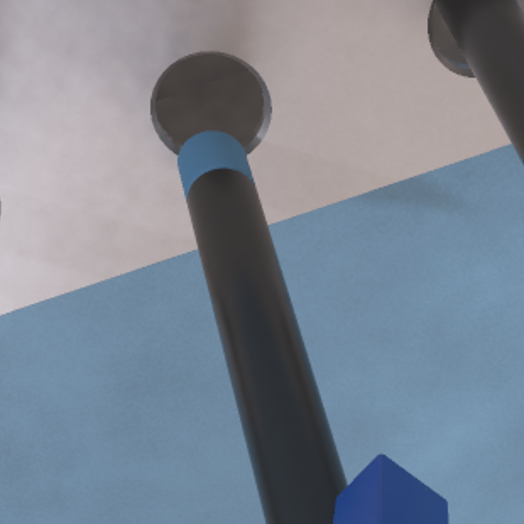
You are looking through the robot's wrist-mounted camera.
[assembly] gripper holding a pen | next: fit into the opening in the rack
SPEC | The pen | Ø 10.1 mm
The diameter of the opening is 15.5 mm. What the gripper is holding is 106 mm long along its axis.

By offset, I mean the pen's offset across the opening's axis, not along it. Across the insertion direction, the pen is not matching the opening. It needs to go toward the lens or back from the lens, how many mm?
Toward the lens, 7.2 mm.
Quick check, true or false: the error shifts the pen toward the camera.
False
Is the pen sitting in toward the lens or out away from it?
out
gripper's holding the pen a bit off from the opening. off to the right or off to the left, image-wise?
to the left
